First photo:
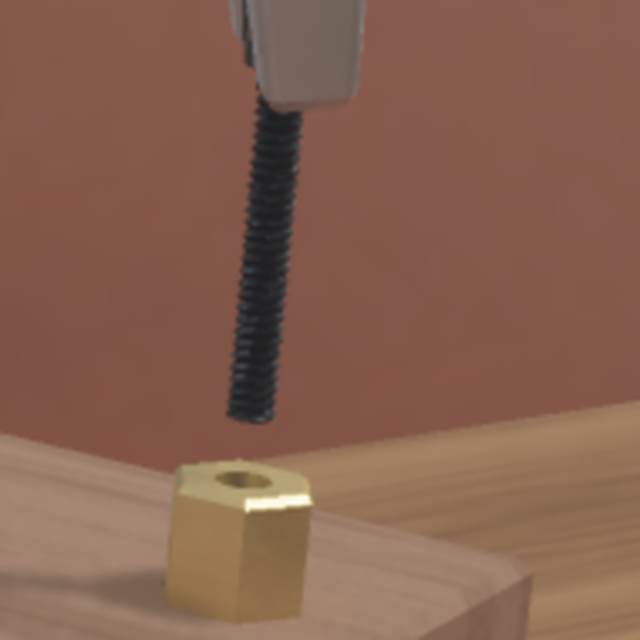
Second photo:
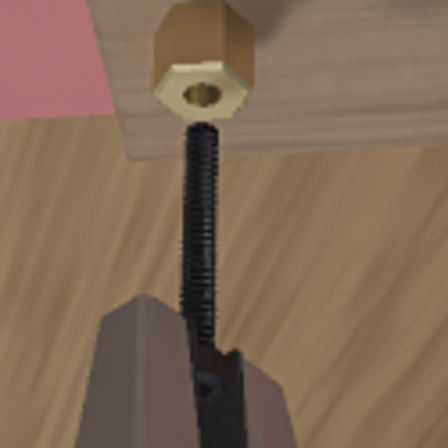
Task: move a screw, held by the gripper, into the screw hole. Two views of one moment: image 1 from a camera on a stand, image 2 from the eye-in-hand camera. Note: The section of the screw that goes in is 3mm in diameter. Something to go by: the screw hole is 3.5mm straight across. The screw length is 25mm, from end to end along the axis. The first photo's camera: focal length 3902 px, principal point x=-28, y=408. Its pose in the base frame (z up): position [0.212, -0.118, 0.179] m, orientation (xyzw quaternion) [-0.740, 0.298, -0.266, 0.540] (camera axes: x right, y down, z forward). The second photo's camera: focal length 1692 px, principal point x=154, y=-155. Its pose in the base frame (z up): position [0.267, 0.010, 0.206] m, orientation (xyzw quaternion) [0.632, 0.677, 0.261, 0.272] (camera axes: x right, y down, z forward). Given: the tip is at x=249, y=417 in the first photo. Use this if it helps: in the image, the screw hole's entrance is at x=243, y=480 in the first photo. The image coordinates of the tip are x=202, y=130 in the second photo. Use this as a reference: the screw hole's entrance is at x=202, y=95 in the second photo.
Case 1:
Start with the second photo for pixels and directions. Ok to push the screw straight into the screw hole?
Yes. It's lined up and straight, so guide it straight in.
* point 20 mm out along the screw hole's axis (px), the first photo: x=274, y=149
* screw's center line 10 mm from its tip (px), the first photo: x=265, y=252
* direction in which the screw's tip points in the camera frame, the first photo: [-0.07, 0.96, 0.27]
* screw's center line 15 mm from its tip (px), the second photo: x=198, y=281
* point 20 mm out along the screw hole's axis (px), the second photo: x=198, y=293
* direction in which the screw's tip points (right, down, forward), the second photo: [0.04, -0.70, 0.71]
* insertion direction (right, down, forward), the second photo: [0.04, -0.70, 0.72]
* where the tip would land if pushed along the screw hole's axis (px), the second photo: x=202, y=95
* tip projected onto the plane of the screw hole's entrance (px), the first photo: x=243, y=480
